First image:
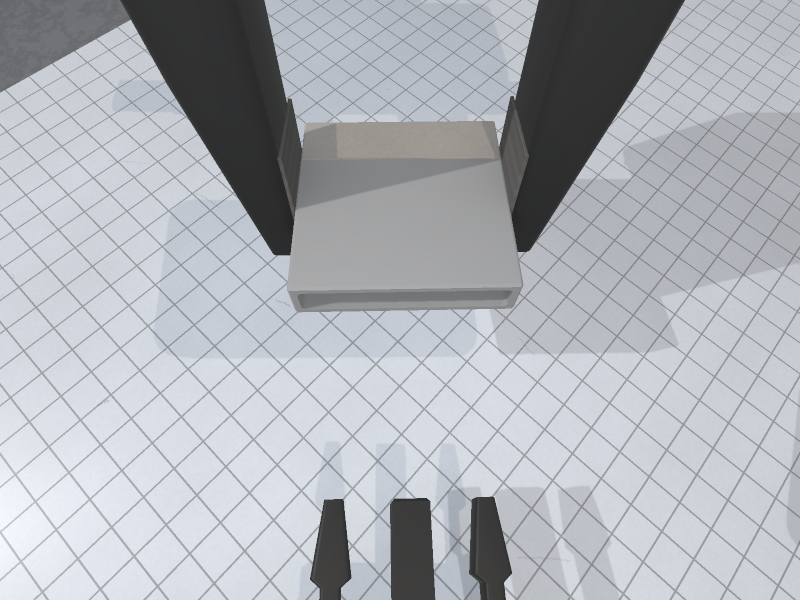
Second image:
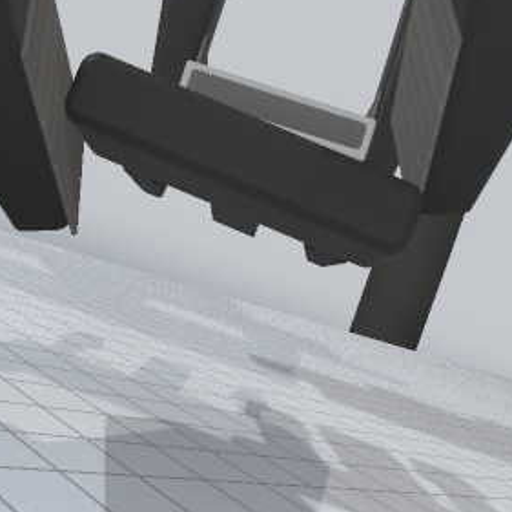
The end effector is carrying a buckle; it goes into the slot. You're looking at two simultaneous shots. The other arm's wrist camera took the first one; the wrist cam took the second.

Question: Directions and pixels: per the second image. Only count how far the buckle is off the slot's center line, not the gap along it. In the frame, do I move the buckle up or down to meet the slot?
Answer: up

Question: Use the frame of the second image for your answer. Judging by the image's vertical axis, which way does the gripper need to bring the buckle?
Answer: Up

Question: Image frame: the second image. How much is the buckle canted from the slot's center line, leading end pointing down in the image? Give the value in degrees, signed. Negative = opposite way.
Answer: 0

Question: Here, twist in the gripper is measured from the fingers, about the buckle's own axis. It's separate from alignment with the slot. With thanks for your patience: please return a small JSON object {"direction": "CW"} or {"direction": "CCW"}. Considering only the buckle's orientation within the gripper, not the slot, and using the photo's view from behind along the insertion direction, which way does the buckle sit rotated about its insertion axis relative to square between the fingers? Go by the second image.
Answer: {"direction": "CW"}

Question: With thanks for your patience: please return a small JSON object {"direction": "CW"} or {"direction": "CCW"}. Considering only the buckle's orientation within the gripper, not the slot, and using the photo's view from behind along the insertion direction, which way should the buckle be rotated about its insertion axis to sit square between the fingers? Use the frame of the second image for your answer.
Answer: {"direction": "CCW"}

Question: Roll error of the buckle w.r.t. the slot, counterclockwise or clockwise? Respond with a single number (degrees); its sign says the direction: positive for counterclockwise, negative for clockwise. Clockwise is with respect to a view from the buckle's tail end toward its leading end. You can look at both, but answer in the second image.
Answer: -5

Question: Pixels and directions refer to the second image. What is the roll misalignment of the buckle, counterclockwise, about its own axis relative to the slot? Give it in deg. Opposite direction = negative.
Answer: -5
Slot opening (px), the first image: (405, 300)
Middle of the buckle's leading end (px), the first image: (409, 499)
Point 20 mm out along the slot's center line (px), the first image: (409, 428)
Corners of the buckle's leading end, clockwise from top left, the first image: (323, 499), (495, 496), (488, 499), (325, 502)
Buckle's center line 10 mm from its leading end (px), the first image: (411, 565)
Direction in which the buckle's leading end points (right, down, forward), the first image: [-0.03, -0.88, 0.48]
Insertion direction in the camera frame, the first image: [-0.02, -0.87, 0.49]
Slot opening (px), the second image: (276, 109)
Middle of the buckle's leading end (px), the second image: (239, 215)
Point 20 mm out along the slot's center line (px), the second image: (283, 73)
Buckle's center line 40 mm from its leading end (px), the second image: (243, 156)
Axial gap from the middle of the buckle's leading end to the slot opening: 26 mm
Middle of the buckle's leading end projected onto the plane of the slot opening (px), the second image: (237, 238)
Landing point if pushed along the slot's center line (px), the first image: (405, 358)
